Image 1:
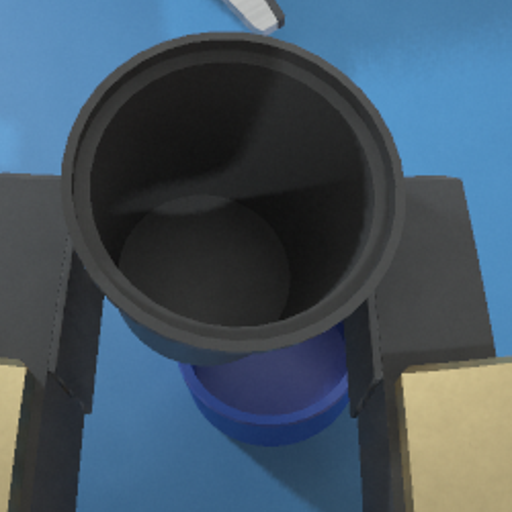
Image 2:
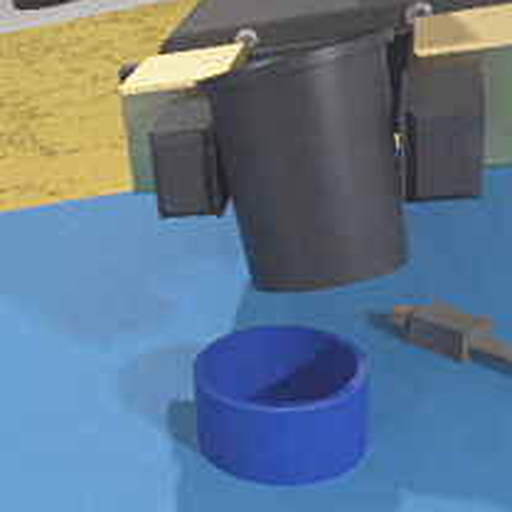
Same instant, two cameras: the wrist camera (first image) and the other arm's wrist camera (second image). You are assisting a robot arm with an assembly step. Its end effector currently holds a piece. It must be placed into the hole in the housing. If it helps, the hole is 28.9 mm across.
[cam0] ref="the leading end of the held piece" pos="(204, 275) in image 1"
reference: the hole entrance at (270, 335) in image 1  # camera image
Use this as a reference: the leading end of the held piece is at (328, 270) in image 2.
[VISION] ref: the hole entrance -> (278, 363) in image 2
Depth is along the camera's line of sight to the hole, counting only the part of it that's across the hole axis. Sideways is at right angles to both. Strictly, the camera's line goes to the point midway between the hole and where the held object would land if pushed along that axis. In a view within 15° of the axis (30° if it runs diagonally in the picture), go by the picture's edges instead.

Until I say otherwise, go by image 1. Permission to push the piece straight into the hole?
No. Swing the piece's back end 9 degrees left and 13 degrees away from the camera, pivoting on its lower end. Move the piece 8.9 mm right and 2.7 mm towards the camera. Then push it straight in.
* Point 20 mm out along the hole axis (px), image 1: (268, 288)
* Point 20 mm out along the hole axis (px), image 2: (275, 273)
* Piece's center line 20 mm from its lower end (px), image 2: (308, 163)
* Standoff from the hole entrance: 21.4 mm
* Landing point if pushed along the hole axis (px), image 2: (327, 370)
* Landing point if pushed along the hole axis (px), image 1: (216, 327)
